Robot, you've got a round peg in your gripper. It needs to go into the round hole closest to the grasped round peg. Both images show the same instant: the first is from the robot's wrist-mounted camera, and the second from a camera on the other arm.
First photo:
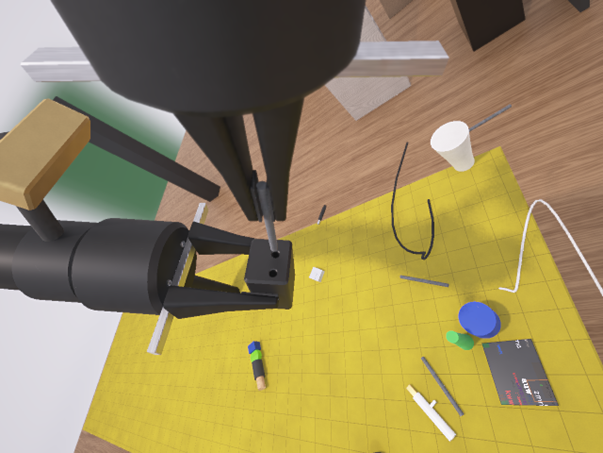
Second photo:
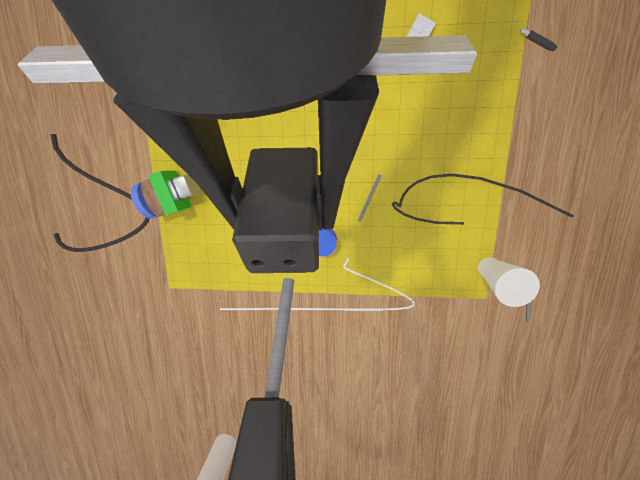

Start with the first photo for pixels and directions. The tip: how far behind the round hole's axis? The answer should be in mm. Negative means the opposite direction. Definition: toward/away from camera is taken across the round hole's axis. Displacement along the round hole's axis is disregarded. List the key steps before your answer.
The first photo: tip at (274,248), round hole at (275,254)
The second photo: tip at (288,280), round hole at (289,263)
Let g be the gap along the axis, d the offset away from the first photo's camera, and s the offset to the right in the first photo
s ≈ 0.0 mm
In the first photo it looks 4.4 mm out along the axis: 0.48 g + 0.88 d = 4.4
In the second photo it looks 7.7 mm out along the axis: 0.87 g - 0.21 d + 0.45 s = 7.7
Solving: g = 8.9 mm, d = 0.2 mm
Final answer: 0.2
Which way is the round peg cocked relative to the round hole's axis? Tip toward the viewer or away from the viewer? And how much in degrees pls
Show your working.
If it were straight, the round peg would be seen about 30° from end-on
It's seen about 25° from end-on
Its back end leans 30 - 25 = 5° toward the viewer, so its tip points away from the viewer
Final answer: Away, 5 deg
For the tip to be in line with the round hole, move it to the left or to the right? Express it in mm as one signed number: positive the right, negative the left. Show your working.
Tip at (274,248), round hole at (275,254)
Gap along the axis ≈ 8.9 mm
Pushed straight in, it lands at (275,254)
Its miss has a component of 0.0 px to the left
Scale that way ≈ 1.36 px/mm
Offset = 0.0 / 1.36 = 0.0 mm
Final answer: 0.0
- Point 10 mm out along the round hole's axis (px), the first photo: (274,247)
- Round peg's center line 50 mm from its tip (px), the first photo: (266,210)
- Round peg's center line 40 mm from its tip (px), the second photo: (274,377)
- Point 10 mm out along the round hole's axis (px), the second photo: (288,282)
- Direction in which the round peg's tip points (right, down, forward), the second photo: [0.07, -0.84, 0.54]
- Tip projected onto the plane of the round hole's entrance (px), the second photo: (289,263)
